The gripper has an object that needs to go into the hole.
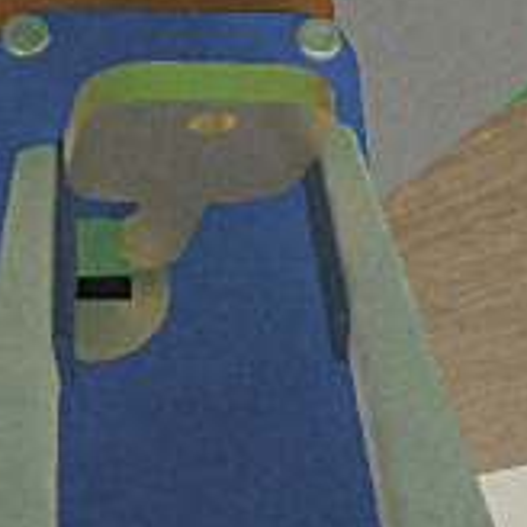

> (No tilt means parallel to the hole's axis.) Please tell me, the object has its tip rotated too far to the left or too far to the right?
Too far to the left.

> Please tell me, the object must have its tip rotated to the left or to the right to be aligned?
To the right.

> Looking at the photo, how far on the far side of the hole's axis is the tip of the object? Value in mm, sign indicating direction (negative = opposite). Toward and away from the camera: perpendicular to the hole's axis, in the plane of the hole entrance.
2.1

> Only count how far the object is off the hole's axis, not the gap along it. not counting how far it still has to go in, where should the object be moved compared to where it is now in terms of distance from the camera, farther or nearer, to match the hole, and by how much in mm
nearer, 2.1 mm

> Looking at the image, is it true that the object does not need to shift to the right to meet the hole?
Yes
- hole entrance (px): (96, 287)
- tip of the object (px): (139, 258)
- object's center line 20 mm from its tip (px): (170, 192)
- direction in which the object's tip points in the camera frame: [-0.22, 0.44, 0.87]
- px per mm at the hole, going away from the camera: 8.2
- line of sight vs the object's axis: 21°
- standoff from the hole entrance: 4.9 mm
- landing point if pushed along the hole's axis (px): (138, 272)
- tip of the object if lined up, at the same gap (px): (96, 274)
